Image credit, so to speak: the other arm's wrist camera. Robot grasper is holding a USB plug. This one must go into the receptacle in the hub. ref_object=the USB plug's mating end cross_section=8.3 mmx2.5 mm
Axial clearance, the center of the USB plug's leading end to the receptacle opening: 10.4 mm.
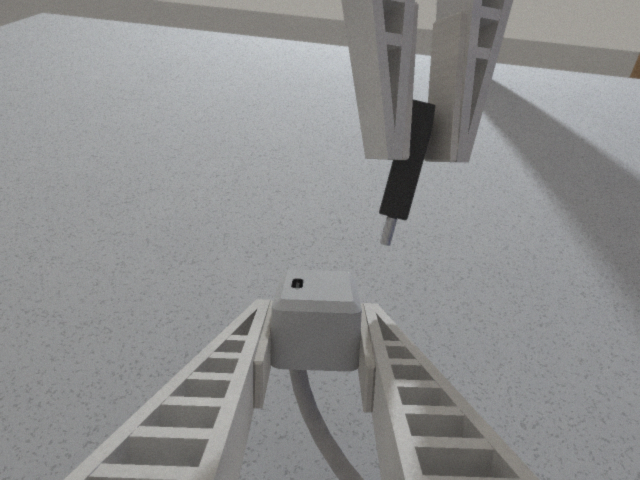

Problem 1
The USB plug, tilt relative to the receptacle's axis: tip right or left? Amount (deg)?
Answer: Left, 12 degrees
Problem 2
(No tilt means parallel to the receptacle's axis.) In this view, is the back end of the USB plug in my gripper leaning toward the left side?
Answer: No
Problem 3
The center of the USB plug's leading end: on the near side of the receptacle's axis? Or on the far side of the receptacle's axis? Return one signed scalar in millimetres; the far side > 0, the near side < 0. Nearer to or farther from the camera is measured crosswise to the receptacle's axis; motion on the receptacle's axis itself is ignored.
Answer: 2.5
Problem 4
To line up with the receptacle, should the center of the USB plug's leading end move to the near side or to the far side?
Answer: Near side
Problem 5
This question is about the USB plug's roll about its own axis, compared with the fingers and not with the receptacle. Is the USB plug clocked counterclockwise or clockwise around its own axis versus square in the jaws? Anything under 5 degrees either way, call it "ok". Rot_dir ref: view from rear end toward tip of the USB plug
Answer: Clockwise
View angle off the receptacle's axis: 73 degrees
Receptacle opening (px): x=297, y=283
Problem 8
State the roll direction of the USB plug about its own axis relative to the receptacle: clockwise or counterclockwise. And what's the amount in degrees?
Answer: Clockwise, 7 degrees
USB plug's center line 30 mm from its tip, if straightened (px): x=392, y=120
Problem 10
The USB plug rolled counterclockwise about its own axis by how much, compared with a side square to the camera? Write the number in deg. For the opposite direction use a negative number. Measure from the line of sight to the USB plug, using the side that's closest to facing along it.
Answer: 2
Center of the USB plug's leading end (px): x=384, y=244
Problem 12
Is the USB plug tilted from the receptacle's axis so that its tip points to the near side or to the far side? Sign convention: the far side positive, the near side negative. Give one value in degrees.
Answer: -8
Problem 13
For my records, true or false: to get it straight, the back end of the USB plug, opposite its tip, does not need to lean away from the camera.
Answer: True
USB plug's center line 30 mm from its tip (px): x=417, y=125
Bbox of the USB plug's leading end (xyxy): [379, 242, 390, 246]
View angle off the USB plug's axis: 87 degrees
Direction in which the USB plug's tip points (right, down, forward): [-0.25, 0.96, 0.07]
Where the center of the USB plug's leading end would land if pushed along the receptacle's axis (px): x=382, y=284
